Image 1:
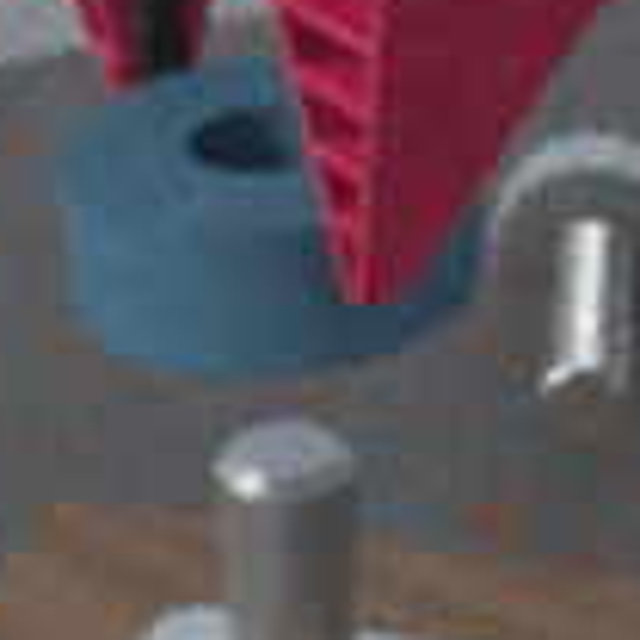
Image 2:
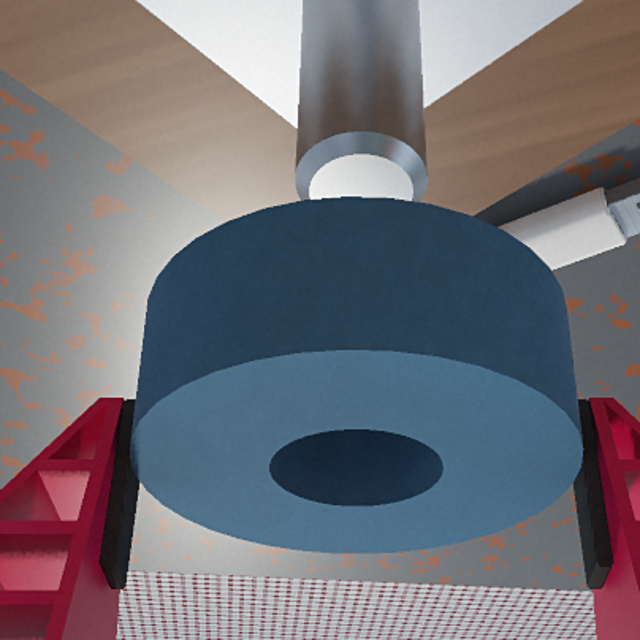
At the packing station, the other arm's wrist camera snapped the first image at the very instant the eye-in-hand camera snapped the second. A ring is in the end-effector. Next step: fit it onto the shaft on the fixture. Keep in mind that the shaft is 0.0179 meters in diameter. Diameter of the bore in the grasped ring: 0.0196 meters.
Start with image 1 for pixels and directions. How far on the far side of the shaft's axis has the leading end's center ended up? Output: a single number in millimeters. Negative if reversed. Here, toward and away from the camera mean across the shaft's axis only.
0.9

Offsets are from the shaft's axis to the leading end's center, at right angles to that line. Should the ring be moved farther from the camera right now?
No

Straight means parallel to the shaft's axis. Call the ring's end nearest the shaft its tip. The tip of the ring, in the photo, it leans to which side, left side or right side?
right

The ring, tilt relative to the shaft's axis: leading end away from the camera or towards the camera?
Away
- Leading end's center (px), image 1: [280, 275]
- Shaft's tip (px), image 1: [284, 449]
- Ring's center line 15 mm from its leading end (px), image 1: [269, 164]
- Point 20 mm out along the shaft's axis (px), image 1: [278, 308]
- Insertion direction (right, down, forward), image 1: [-0.01, 0.83, 0.55]
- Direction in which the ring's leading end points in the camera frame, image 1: [0.05, 0.81, 0.58]
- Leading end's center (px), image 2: [356, 333]
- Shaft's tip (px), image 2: [361, 192]
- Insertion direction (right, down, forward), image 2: [0.00, -0.84, 0.54]
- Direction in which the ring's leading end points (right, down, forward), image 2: [0.00, -0.87, 0.49]
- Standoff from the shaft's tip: 24.0 mm
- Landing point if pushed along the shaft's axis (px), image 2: [356, 188]
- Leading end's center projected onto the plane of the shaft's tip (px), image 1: [288, 445]

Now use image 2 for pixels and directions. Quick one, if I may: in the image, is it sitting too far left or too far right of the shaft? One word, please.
left

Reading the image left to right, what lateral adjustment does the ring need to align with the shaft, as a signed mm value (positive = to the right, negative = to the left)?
+0.6 mm

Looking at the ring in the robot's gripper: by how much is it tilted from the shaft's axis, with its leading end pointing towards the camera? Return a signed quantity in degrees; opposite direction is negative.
3.4

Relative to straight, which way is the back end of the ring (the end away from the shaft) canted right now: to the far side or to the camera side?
Far side
